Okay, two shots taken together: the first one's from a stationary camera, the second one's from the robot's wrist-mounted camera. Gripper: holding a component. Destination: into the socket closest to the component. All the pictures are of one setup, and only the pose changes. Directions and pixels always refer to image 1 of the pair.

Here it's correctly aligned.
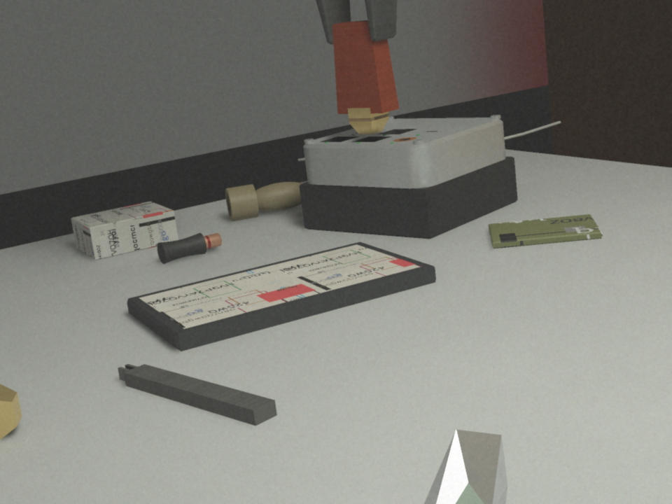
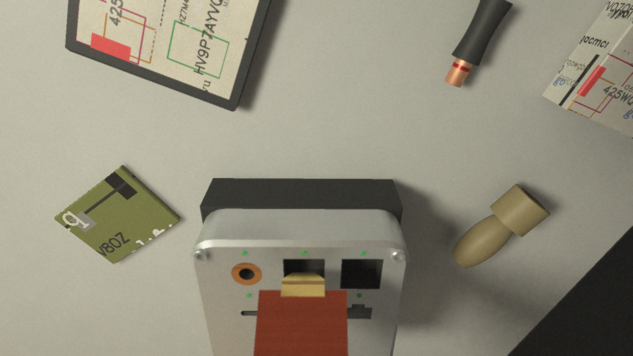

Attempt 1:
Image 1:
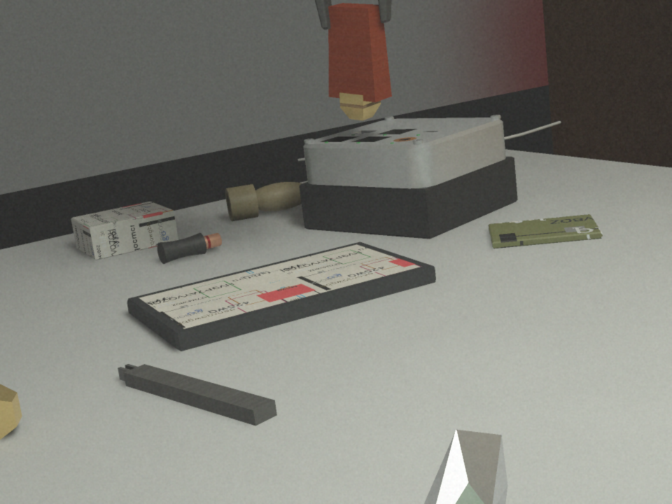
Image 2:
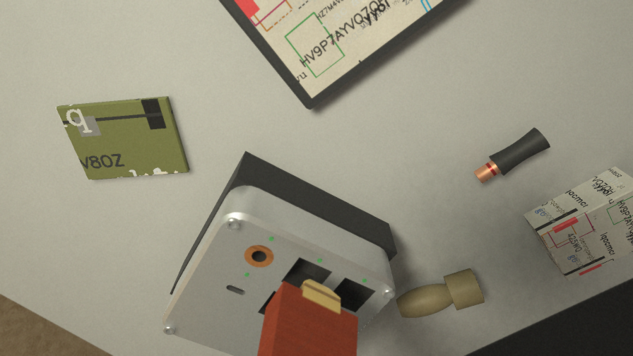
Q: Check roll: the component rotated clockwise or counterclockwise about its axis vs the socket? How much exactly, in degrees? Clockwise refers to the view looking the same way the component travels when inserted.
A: 2 degrees counterclockwise

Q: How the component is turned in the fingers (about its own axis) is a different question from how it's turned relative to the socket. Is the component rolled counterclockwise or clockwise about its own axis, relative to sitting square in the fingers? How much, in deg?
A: 29 degrees clockwise

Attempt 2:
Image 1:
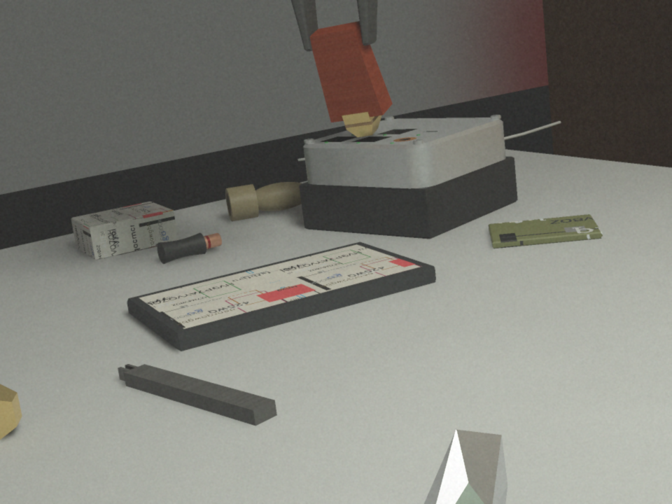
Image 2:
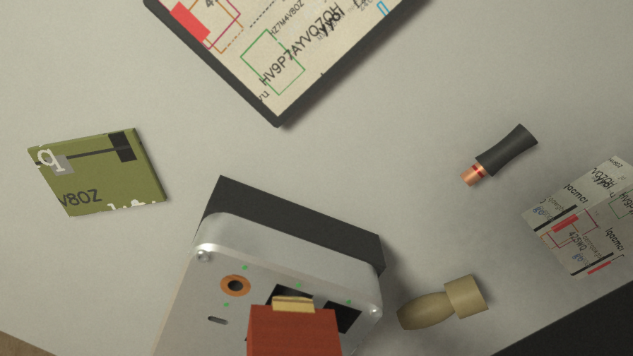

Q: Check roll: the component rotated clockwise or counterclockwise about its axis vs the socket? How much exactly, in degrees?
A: 15 degrees counterclockwise

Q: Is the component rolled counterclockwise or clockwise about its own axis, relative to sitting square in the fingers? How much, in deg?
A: 9 degrees clockwise
